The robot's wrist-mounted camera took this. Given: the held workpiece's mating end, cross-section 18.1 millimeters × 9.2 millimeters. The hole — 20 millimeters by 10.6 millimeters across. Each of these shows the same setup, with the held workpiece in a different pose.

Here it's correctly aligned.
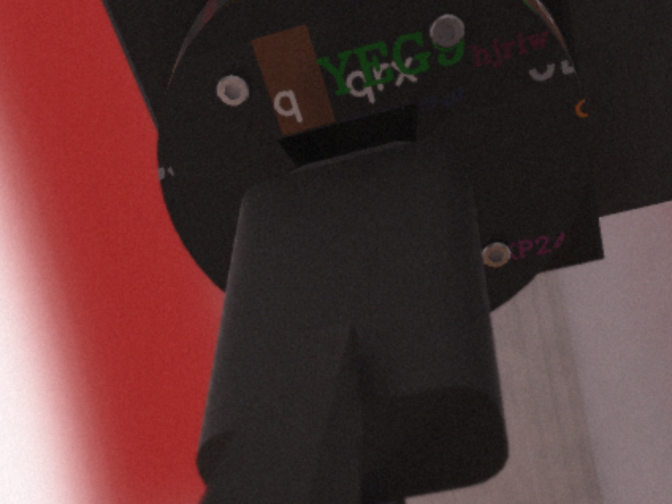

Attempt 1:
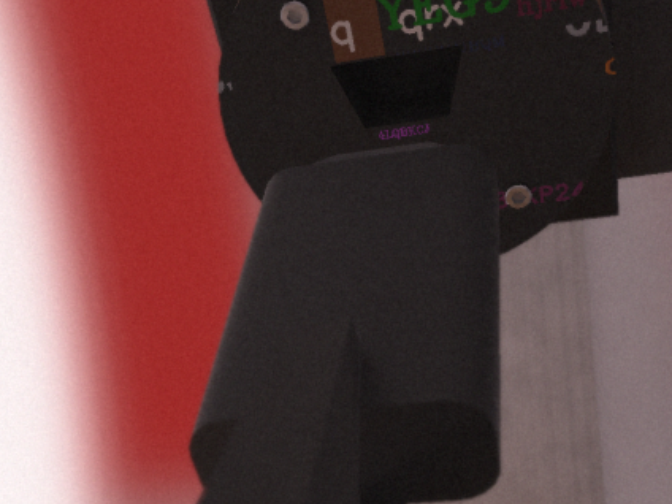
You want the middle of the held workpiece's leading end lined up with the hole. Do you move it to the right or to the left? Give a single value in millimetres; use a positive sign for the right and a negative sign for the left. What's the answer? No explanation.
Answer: 1
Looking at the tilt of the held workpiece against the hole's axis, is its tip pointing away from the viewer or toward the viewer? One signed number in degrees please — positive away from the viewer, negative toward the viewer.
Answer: 0
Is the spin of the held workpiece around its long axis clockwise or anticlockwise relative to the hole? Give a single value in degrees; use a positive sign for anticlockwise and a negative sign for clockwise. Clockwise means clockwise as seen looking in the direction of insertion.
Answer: 0
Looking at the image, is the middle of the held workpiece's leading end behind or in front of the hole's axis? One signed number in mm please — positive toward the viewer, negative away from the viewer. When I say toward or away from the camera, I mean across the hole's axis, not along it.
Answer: 0
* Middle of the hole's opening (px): [401, 89]
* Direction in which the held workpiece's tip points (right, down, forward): [0.12, -0.68, 0.72]
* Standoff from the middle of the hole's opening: 25 mm

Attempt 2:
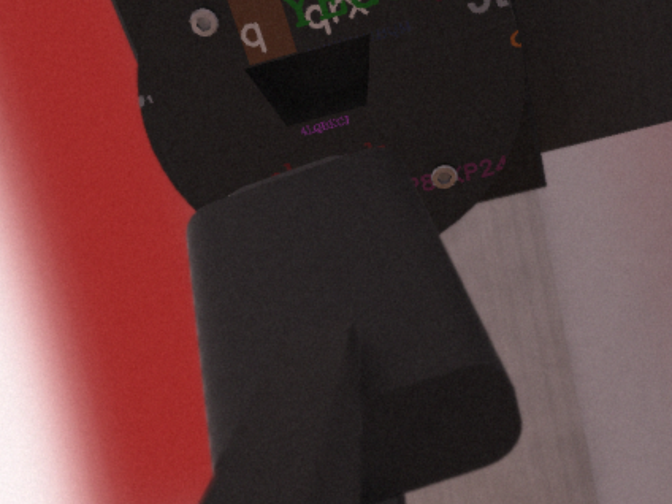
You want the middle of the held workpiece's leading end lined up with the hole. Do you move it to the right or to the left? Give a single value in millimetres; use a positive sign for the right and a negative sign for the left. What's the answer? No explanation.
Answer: 2
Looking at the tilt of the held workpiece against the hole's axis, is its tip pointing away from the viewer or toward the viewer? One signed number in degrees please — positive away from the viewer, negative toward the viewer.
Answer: 4
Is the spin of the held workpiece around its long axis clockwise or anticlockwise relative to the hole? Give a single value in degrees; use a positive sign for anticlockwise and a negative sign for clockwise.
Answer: 0
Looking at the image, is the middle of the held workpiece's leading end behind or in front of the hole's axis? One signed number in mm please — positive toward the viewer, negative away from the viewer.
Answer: -3
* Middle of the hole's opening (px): [316, 84]
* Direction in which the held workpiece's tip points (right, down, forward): [-0.15, -0.63, 0.76]
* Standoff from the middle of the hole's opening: 29 mm

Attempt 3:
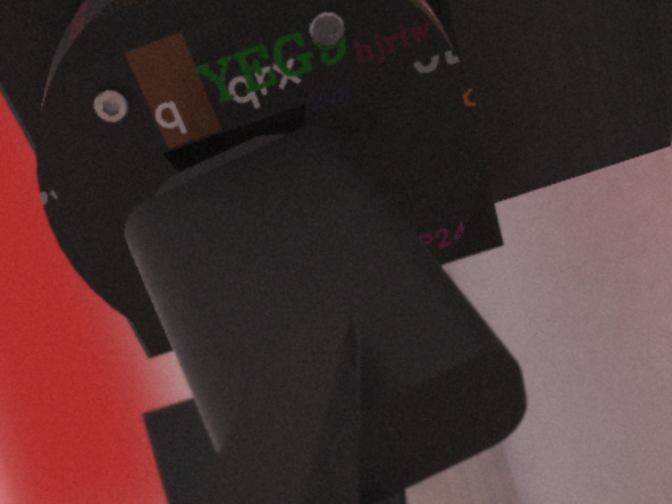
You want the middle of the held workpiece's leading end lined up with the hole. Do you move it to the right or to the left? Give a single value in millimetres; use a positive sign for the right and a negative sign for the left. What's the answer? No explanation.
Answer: 3
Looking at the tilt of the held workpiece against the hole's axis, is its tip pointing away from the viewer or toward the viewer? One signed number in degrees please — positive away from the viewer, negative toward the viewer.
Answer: -1
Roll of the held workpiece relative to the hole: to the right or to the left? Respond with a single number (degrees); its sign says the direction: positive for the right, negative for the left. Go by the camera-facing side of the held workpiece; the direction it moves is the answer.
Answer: 1
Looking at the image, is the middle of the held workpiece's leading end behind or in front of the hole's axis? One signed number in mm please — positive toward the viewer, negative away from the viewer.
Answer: 0
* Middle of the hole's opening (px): [246, 163]
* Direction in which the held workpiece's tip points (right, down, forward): [-0.34, -0.64, 0.68]
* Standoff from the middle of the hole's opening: 3 mm

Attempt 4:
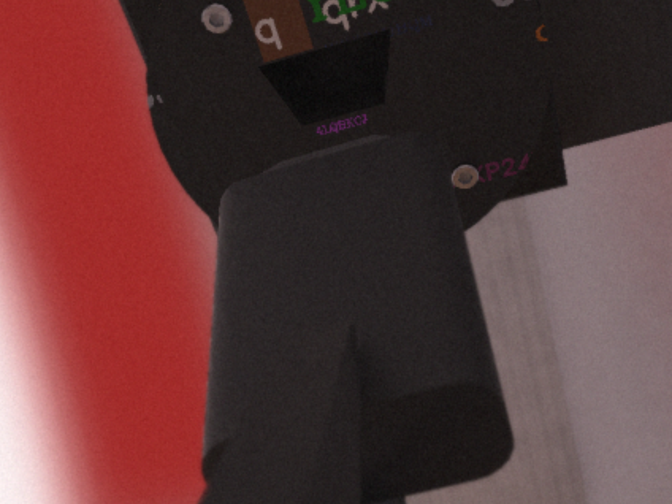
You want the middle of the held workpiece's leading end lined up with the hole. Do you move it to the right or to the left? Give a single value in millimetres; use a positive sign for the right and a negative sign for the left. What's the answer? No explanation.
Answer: 0
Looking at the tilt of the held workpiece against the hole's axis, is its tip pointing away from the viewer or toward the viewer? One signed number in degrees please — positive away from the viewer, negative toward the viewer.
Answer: -1
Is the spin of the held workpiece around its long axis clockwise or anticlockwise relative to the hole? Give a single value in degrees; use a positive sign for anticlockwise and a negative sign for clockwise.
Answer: 0
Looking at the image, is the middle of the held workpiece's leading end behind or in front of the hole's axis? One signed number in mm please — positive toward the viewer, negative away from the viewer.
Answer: -2
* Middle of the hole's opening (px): [333, 82]
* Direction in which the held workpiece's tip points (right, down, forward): [-0.03, -0.68, 0.73]
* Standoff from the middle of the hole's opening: 22 mm

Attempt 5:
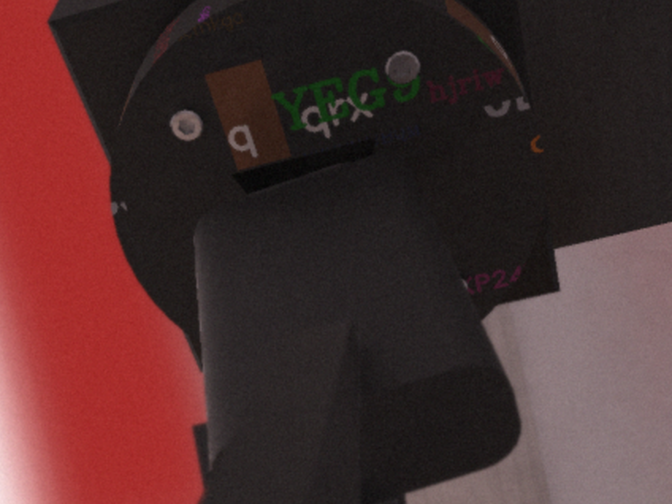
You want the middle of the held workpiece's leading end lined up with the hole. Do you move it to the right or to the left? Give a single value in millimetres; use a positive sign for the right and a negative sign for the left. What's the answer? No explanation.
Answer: 2
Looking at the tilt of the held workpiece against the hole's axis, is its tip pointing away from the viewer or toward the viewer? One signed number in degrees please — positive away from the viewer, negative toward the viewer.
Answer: 3
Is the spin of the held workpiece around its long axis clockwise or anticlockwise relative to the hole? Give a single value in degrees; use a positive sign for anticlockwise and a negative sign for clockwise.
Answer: 1
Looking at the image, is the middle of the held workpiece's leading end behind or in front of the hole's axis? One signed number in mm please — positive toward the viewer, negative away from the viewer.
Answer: -1
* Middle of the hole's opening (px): [313, 191]
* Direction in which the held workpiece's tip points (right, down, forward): [-0.13, -0.61, 0.78]
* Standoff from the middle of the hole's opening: 1 mm
